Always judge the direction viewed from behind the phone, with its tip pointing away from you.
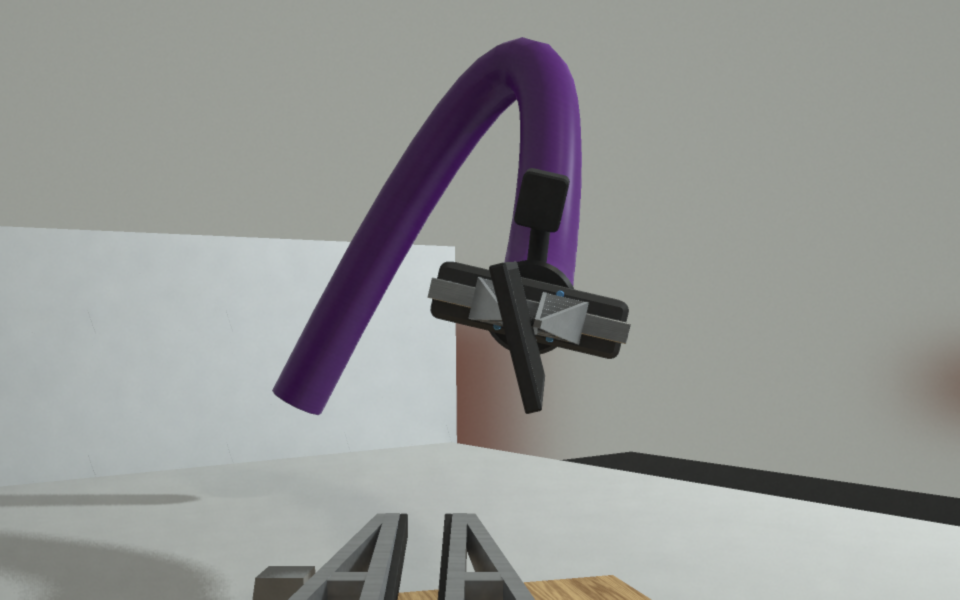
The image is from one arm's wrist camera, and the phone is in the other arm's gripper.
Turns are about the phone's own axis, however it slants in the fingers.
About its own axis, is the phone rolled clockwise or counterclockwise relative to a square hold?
Clockwise
